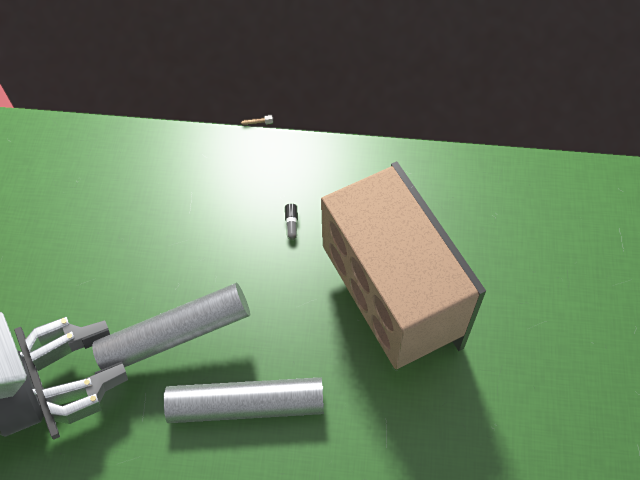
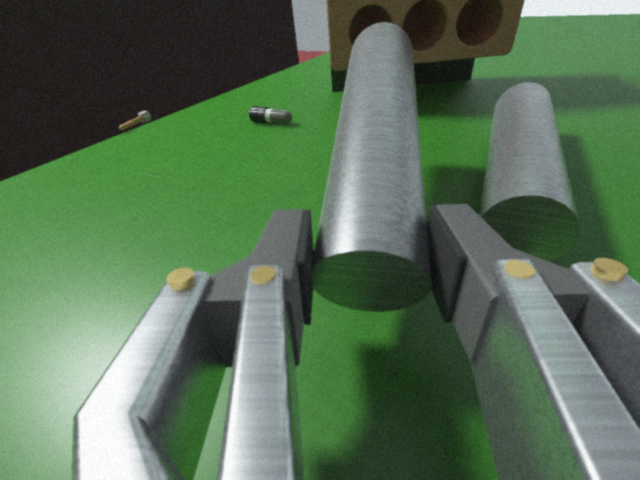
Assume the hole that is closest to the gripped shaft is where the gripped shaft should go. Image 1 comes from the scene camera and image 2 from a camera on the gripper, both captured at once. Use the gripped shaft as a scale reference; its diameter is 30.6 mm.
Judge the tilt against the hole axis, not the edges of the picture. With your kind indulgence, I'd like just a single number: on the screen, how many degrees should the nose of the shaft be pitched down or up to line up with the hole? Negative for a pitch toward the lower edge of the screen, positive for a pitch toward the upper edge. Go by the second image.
-12°

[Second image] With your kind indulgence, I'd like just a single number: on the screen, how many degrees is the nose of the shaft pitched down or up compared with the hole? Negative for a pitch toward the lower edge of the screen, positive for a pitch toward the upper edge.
+12°

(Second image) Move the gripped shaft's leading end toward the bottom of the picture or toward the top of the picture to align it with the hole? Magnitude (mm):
Up, 0.2 mm

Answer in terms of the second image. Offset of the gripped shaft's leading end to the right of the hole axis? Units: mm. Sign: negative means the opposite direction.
-4.1

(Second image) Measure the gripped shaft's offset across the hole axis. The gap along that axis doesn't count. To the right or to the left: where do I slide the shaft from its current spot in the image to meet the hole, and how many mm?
To the right, 4.1 mm

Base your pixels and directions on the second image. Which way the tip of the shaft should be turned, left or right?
It should be turned to the left.

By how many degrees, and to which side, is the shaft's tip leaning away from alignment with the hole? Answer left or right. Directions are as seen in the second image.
7 degrees, right
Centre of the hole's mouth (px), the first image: [337, 260]
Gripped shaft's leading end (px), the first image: [243, 299]
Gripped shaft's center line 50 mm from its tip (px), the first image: [188, 321]
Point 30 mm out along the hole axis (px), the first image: [306, 274]
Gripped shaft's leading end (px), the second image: [381, 57]
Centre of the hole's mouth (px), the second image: [370, 31]
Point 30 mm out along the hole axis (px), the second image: [375, 38]
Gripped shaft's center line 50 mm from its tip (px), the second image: [378, 111]
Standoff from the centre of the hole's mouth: 87.9 mm
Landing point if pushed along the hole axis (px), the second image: [364, 32]
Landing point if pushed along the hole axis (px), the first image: [335, 256]

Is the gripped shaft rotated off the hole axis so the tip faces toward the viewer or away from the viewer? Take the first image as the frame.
Toward
